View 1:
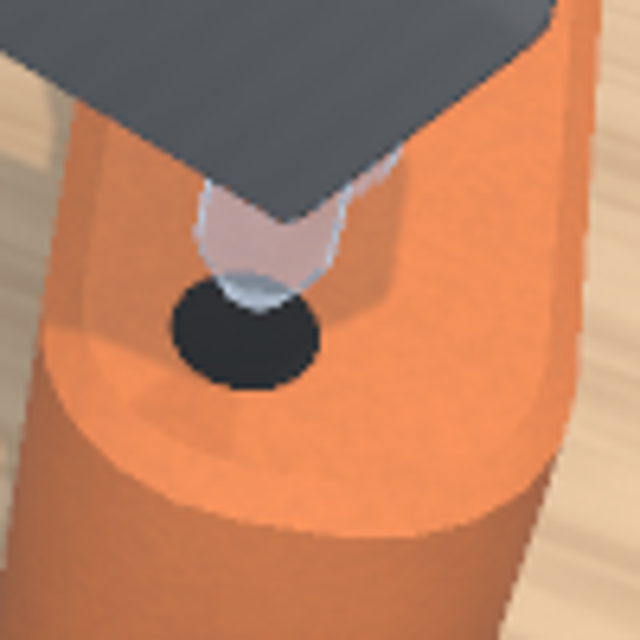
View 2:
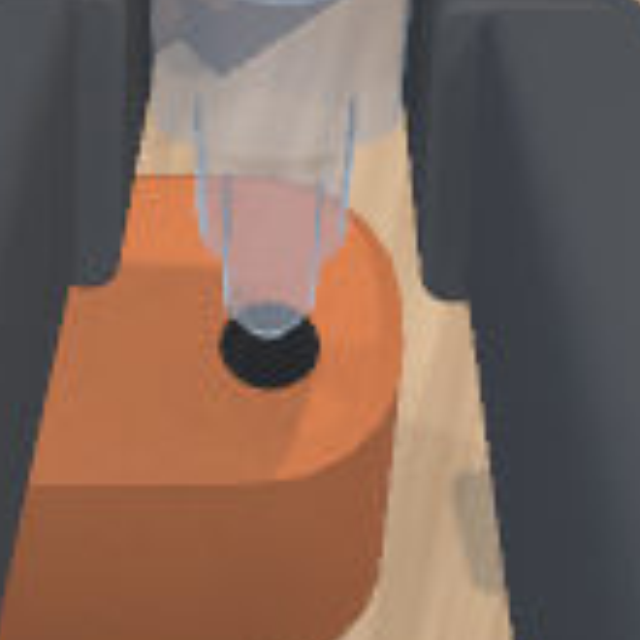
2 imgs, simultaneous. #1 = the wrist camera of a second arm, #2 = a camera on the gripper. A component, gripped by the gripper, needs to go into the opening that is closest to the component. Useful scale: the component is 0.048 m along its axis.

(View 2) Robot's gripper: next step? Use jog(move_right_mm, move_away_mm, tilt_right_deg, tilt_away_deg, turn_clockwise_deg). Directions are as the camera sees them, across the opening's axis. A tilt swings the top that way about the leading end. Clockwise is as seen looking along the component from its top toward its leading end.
jog(0.2, 0.0, 0, 0, 0)
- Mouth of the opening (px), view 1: (245, 331)
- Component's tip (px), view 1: (256, 281)
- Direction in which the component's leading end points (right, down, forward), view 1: [-0.08, 0.58, 0.81]
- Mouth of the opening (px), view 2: (269, 345)
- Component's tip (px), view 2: (268, 316)
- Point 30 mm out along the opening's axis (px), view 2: (280, 52)
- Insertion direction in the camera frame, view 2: [-0.02, 0.74, 0.67]
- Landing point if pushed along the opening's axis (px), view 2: (267, 345)
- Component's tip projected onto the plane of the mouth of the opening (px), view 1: (245, 328)
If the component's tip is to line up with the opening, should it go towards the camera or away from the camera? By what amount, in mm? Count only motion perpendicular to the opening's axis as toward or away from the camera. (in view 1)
Towards, 0.2 mm
